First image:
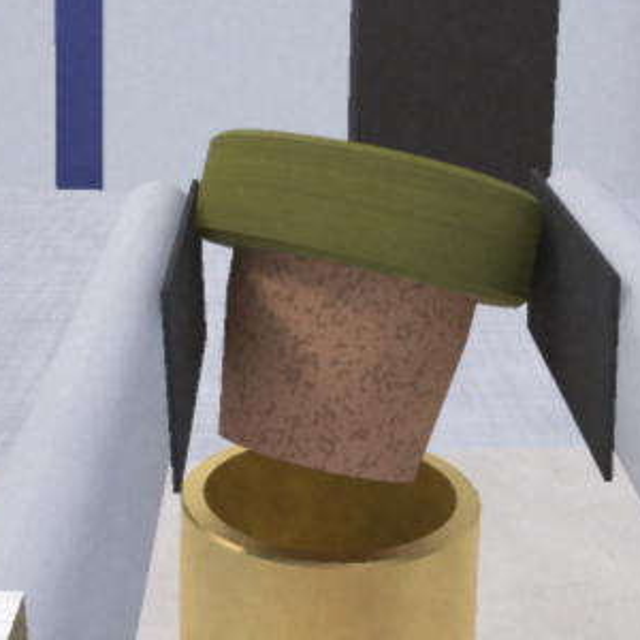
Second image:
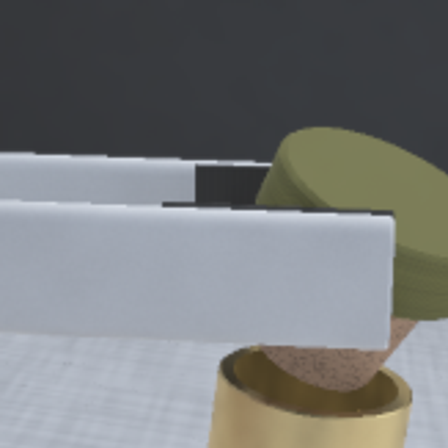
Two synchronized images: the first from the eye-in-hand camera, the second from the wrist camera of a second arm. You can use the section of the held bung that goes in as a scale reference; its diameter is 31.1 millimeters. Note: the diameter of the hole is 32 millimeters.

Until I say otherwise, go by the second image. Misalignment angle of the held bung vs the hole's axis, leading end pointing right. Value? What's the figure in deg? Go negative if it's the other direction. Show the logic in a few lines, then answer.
Leading end at [312, 348]
30 mm back along its center line: [378, 219]
If it were straight, that would be at [336, 195]
The difference has a component of 44.6 px right
At about 5.46 px/mm, that's 44.6 / 5.46 = 8.2 mm
Its top leans asin(8.2 / 30) = 16° that way, so its leading end points left
=> -16

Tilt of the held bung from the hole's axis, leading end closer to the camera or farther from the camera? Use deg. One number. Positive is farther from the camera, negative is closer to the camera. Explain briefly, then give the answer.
If it were straight, the held bung would be seen about 71° from end-on
It's seen about 60° from end-on
Its top leans 71 - 60 = 11° closer to the camera, so its leading end points farther from the camera
=> 11

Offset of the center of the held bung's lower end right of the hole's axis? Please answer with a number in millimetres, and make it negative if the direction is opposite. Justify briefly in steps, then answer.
Leading end at [312, 348], hole at [316, 378]
Gap along the axis ≈ 5.2 mm
Pushed straight in, it lands at [308, 373]
Its miss has a component of 7.9 px left
Scale that way ≈ 5.2 px/mm
Offset = 7.9 / 5.2 = 1.5 mm
=> -1.5

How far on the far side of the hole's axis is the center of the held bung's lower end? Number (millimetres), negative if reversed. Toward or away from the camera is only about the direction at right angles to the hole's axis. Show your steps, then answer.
The second image: leading end at [312, 348], hole at [316, 378]
The first image: leading end at [315, 454], hole at [329, 489]
Let g be the gap along the axis, d the offset away from the second image's camera, and s the offset to the right in the second image
s ≈ -1.5 mm
In the second image it looks 5.5 mm out along the axis: 0.94 g + 0.35 d = 5.5
In the first image it looks -1.8 mm across the axis (right is positive): -1.0 d - 0.03 s = -1.8
Solving: g = 5.2 mm, d = 1.8 mm
=> 1.8
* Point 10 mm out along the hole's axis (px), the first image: [331, 413]
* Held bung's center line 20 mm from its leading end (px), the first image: [349, 296]
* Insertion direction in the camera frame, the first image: [-0.02, 0.99, 0.13]
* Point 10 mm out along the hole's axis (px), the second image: [323, 328]
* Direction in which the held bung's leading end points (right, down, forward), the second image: [-0.39, 0.80, 0.47]
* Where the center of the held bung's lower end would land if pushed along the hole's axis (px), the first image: [315, 494]
